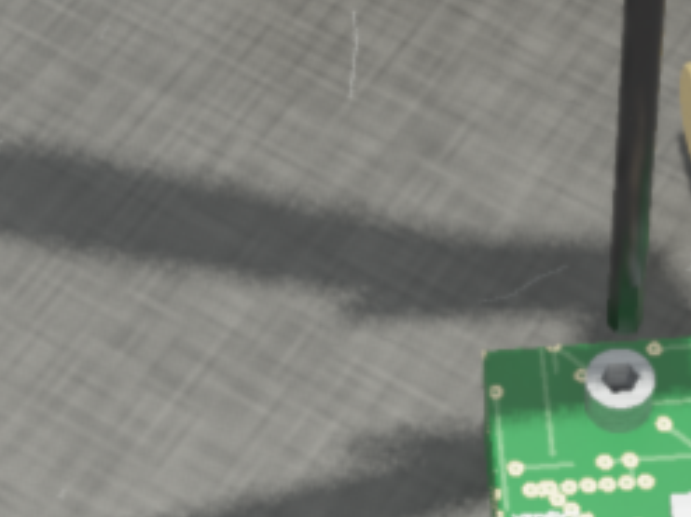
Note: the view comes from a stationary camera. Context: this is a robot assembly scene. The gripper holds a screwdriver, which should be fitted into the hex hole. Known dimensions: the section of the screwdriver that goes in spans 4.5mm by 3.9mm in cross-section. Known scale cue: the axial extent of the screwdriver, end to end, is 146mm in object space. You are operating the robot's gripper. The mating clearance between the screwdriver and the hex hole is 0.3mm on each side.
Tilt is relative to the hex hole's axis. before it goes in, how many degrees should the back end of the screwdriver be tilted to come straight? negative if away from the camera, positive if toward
+6°
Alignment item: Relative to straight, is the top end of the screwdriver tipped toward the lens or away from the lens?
The top end is tipped 6° away from the lens.
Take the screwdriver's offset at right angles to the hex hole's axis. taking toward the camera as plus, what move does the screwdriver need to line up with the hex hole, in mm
+4 mm
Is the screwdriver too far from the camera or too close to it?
Too far from the camera, by 4 mm.
